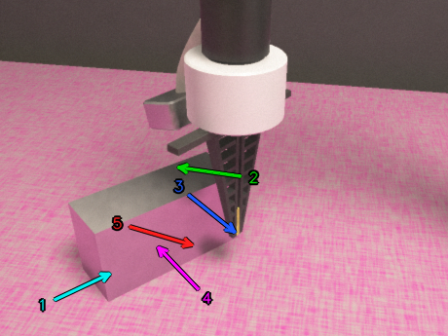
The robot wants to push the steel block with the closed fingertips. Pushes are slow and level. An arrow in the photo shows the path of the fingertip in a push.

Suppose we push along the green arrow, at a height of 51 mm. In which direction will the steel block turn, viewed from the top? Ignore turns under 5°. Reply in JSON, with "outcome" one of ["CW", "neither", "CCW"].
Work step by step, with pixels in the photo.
The push goes from (240, 176) to (179, 167).
In the photo, it goes mostly left.
The center of mass is at (160, 221). Projected to the push's height, it's at (159, 208).
The push's line passes above the center of mass.
Pushing left, above the center of mass, turns it counterclockwise.
Answer: {"outcome": "CCW"}
